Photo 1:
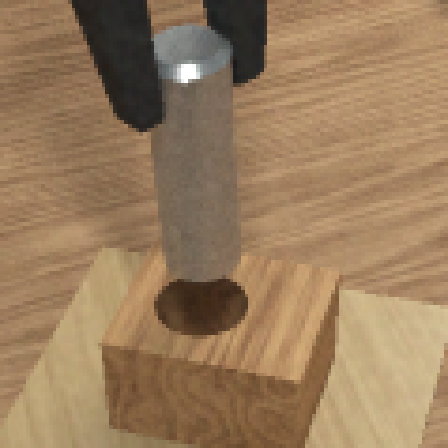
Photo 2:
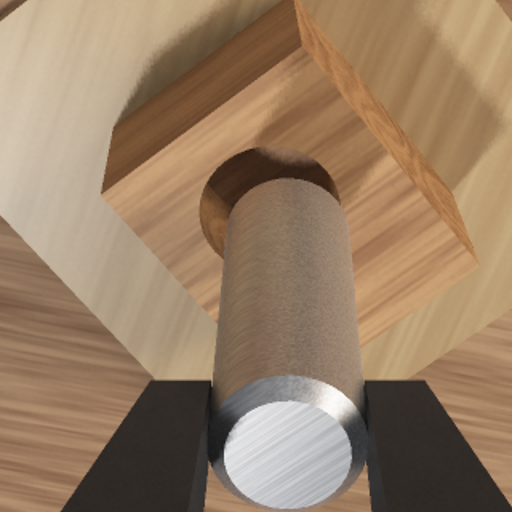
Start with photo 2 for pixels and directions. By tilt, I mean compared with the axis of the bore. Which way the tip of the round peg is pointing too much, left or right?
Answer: It points too much to the right.

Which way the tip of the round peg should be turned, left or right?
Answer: It should be turned to the left.

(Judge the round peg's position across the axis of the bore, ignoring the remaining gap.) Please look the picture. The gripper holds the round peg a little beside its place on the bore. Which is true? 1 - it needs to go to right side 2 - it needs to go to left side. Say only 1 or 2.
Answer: 2

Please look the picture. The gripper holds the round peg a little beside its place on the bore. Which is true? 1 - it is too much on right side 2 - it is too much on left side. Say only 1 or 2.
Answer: 1

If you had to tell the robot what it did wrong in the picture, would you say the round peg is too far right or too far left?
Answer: I'd say it's too far right.

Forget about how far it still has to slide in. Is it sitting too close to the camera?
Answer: Yes

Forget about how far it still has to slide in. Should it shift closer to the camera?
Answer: No

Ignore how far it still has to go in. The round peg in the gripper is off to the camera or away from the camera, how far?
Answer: To the camera, 1.7 mm.
